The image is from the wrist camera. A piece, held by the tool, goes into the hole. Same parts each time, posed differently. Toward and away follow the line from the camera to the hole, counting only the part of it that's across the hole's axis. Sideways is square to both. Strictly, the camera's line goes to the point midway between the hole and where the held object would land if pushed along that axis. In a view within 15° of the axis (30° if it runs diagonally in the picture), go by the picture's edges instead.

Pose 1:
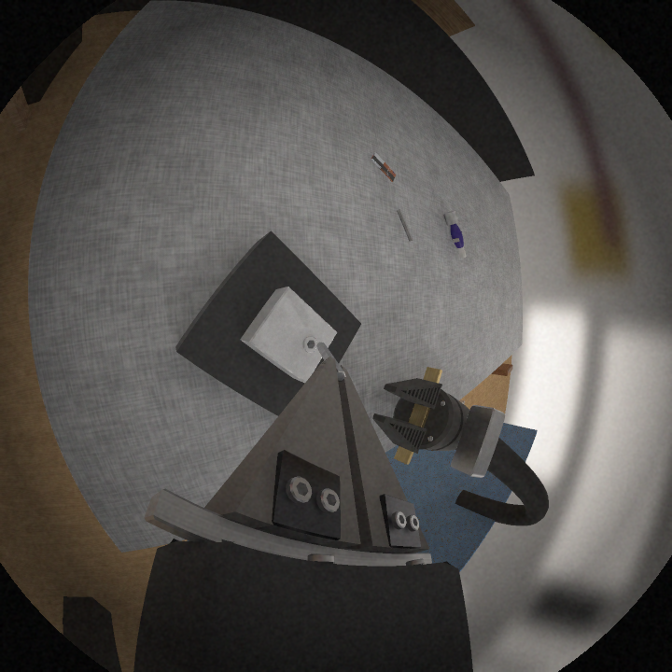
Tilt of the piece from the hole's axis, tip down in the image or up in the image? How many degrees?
up, 16 degrees

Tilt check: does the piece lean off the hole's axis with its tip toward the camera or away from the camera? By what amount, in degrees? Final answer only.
away, 20 degrees

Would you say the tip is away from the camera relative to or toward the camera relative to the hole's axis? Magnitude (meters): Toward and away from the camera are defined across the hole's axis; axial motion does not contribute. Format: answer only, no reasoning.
away, 0.0002 m

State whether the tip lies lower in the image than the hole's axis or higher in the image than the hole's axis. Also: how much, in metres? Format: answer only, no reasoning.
higher, 0.0001 m
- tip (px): [320, 345]
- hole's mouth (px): [311, 344]
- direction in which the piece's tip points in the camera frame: [-0.25, -0.29, 0.92]

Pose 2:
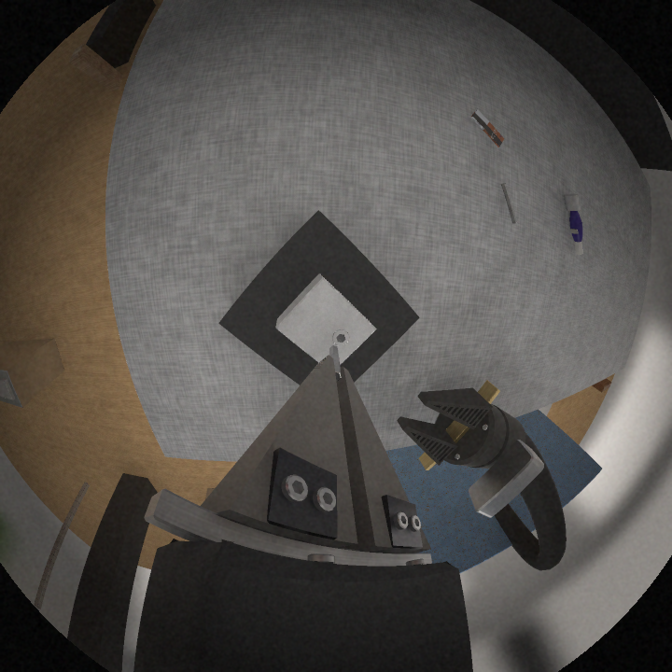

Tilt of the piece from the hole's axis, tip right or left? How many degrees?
right, 5 degrees

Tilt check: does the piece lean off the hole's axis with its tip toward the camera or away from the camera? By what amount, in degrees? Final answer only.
away, 11 degrees

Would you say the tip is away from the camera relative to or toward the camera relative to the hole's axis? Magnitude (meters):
away, 0.0028 m

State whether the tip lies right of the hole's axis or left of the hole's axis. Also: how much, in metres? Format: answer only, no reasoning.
left, 0.0065 m
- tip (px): [333, 349]
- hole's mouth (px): [341, 338]
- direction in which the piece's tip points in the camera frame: [-0.01, -0.24, 0.97]

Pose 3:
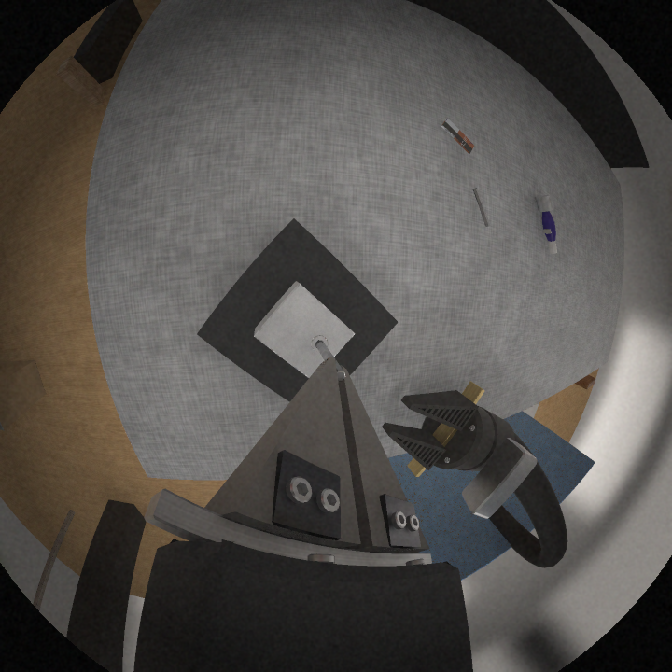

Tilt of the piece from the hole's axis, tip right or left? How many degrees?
0 degrees

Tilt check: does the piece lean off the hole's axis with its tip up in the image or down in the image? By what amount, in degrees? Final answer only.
0 degrees

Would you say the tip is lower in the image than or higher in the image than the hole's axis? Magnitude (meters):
0.0000 m

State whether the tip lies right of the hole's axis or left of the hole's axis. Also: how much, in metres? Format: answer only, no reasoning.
0.0000 m
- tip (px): [320, 345]
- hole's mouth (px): [319, 344]
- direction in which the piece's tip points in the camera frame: [-0.25, -0.29, 0.92]

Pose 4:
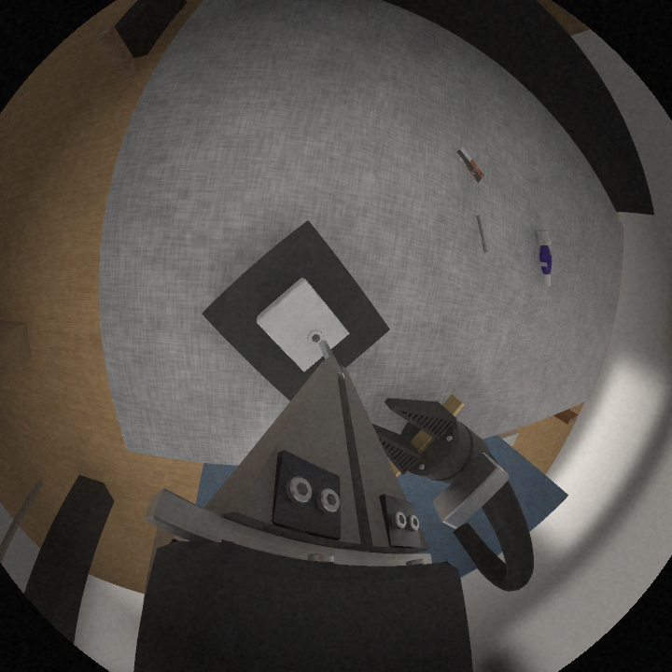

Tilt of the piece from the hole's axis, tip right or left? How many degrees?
right, 3 degrees

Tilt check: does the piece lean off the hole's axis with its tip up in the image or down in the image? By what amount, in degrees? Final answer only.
up, 2 degrees

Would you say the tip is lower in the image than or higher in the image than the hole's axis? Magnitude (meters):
higher, 0.0011 m

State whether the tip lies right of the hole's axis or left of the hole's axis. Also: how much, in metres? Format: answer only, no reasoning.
right, 0.0013 m
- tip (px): [323, 343]
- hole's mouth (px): [316, 338]
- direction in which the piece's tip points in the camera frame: [-0.20, -0.33, 0.92]

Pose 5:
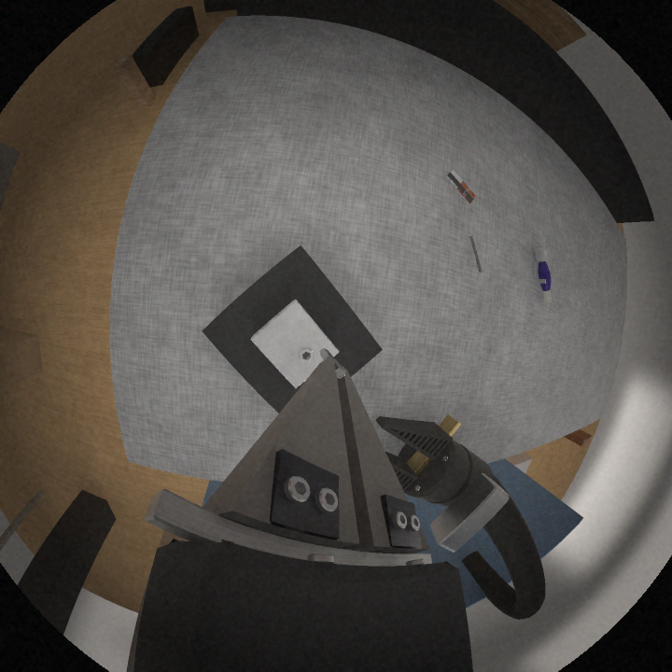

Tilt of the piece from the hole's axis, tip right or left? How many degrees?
0 degrees

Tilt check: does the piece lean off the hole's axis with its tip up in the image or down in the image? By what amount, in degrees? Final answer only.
0 degrees

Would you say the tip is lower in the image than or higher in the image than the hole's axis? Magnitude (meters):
higher, 0.0067 m

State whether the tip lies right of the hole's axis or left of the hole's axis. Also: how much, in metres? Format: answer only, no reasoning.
right, 0.0082 m
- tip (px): [323, 352]
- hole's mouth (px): [306, 355]
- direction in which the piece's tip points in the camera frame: [-0.20, -0.17, 0.96]

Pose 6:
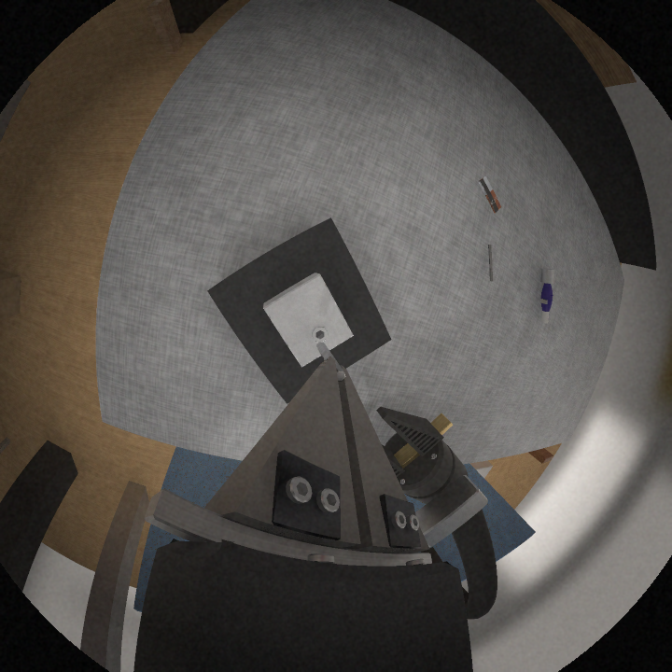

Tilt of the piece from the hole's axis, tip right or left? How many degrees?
0 degrees

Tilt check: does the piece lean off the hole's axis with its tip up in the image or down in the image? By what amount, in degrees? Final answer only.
0 degrees

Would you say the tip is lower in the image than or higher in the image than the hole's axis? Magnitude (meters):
lower, 0.0027 m

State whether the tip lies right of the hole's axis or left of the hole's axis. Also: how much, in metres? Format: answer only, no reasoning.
left, 0.0023 m
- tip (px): [320, 345]
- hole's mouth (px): [320, 334]
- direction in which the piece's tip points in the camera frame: [-0.25, -0.29, 0.92]

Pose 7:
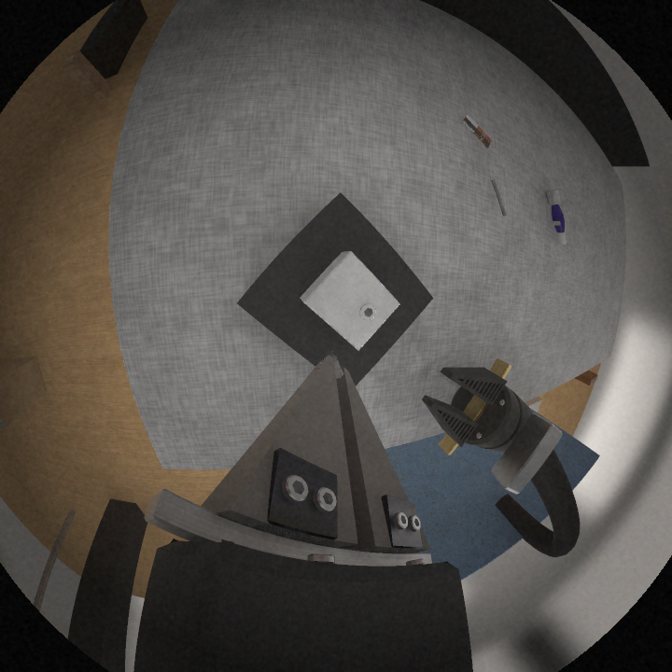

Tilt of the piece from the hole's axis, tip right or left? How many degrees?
right, 9 degrees

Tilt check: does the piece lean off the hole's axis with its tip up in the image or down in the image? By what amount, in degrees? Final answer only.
down, 9 degrees

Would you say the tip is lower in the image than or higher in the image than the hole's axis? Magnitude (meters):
lower, 0.0232 m

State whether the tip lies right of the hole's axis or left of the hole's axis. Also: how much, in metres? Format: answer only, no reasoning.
left, 0.0234 m
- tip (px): [330, 354]
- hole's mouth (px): [368, 312]
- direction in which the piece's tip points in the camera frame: [-0.08, -0.14, 0.99]
